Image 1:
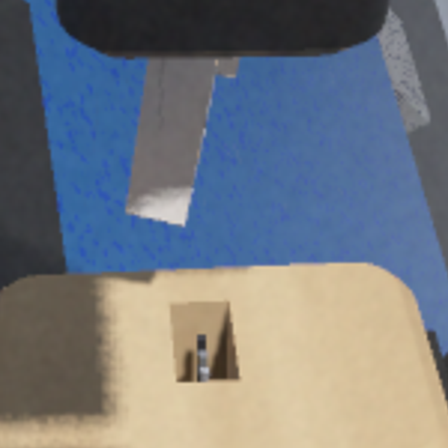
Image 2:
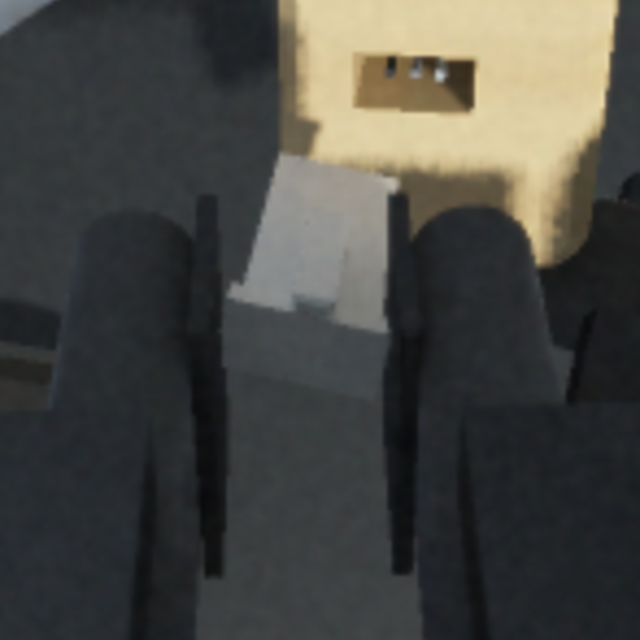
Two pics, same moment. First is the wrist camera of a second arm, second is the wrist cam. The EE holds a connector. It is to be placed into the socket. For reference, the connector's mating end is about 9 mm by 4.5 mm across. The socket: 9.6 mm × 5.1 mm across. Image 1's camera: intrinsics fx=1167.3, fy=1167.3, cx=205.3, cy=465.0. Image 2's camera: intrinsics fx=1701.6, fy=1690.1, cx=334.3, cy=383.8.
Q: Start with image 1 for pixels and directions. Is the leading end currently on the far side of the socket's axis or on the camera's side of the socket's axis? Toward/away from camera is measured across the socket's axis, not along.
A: Far side
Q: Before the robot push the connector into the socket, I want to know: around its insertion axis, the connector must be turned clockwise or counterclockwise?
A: Counterclockwise
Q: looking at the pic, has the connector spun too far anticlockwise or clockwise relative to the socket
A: clockwise
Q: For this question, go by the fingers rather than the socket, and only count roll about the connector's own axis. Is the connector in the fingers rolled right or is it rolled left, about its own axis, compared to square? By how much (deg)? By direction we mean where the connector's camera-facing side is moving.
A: 12° left
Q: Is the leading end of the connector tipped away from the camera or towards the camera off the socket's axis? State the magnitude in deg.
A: 1° away
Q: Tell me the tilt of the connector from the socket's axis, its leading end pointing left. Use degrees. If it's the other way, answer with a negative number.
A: +9
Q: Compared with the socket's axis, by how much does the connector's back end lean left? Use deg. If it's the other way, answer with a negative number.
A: -9
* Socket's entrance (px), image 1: (203, 340)
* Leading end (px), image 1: (163, 186)
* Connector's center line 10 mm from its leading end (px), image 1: (183, 71)
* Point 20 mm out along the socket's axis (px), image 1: (206, 125)
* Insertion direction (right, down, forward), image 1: [-0.01, 0.66, 0.75]
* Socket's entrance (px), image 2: (413, 84)
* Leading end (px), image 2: (333, 190)
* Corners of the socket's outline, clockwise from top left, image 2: (353, 52), (476, 59), (473, 115), (353, 108)
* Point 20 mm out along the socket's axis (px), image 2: (391, 227)
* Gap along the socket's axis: 11.5 mm
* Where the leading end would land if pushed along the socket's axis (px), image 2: (349, 111)
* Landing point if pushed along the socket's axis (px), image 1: (165, 301)
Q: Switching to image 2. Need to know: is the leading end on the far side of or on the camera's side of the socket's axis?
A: Far side
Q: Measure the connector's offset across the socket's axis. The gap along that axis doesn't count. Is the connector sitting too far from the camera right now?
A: Yes
